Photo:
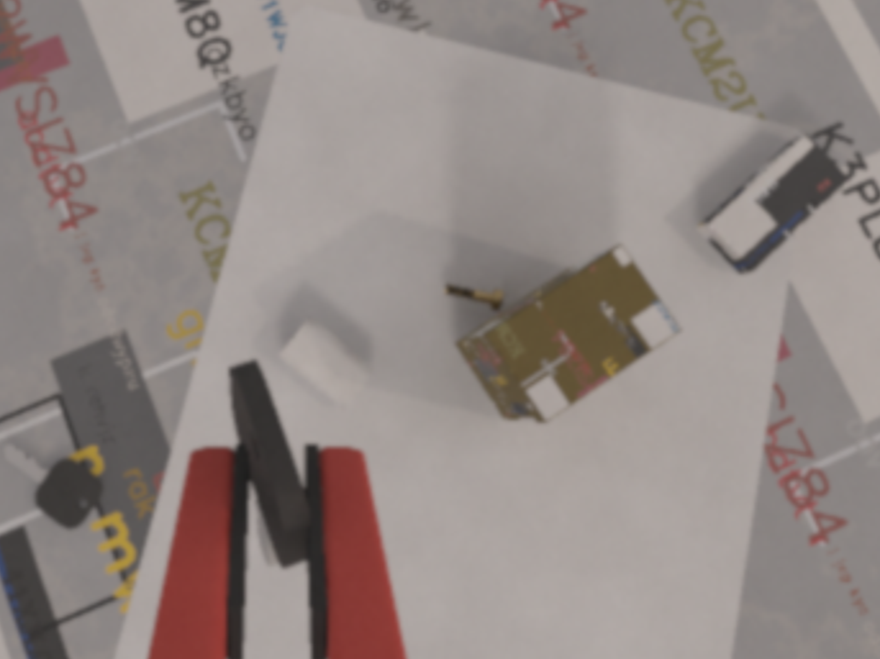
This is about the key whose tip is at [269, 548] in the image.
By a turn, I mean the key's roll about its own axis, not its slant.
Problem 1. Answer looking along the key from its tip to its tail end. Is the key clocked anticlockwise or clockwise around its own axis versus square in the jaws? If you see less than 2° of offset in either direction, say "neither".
Clockwise
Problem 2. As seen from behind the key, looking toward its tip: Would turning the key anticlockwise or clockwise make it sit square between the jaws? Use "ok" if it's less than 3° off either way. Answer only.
Clockwise
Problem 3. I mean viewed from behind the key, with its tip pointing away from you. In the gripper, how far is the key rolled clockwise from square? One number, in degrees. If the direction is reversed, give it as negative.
-18
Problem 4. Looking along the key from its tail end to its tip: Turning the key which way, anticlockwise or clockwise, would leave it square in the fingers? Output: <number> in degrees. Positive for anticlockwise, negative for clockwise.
-18
